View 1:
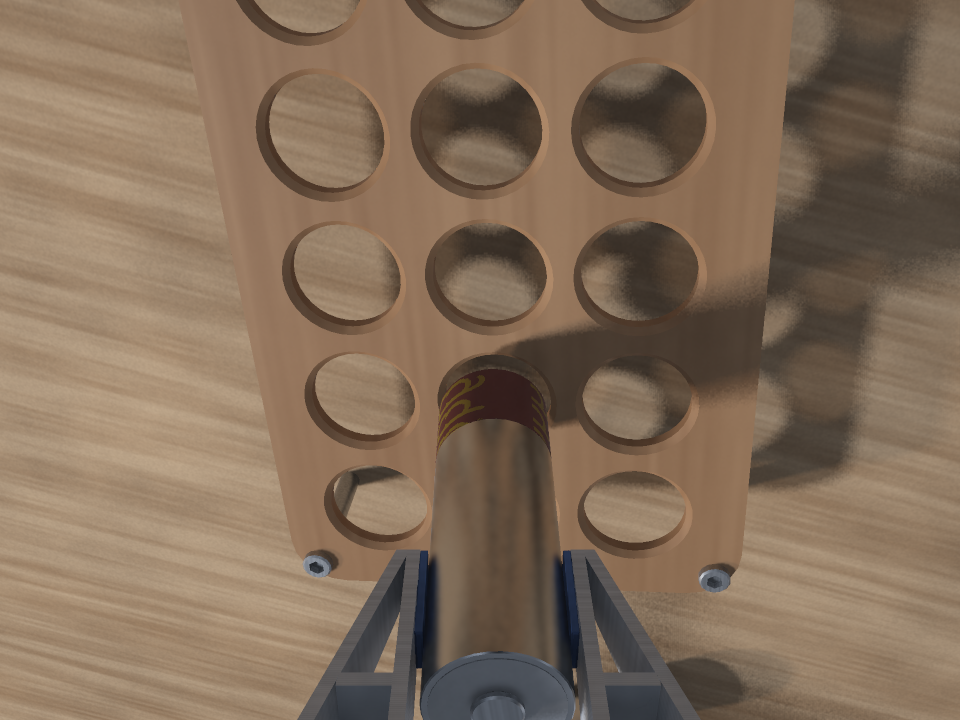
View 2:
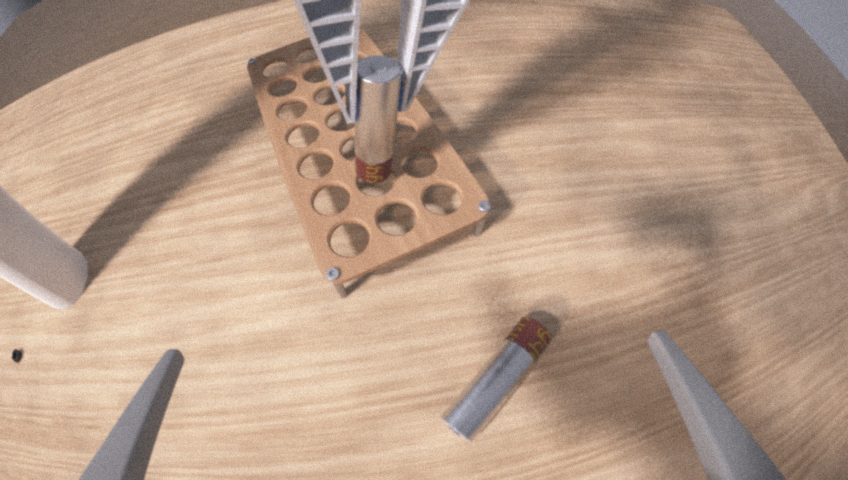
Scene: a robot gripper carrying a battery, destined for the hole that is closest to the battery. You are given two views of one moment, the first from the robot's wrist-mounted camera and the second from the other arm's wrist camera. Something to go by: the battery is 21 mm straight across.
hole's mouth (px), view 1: (496, 403)
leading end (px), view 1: (492, 413)
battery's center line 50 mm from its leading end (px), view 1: (495, 599)
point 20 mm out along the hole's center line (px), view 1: (485, 463)
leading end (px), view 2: (373, 168)
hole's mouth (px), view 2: (376, 178)
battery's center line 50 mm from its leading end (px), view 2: (376, 101)
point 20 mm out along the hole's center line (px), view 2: (373, 157)
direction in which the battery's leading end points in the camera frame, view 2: [-0.12, 0.49, 0.86]
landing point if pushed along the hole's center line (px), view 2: (374, 176)
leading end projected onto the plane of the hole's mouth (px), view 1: (496, 394)
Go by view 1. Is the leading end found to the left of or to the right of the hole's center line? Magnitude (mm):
left, 0.4 mm
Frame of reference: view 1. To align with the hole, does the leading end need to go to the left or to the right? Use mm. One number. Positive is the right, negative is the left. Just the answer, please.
0.4
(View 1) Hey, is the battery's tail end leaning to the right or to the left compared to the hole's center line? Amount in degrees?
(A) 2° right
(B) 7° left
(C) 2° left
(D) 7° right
D
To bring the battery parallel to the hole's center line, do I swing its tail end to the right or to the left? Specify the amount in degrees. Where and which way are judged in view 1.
left, 7°
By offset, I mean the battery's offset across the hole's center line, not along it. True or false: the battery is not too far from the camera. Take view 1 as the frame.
True
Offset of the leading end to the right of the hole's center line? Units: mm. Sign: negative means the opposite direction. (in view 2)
-0.6
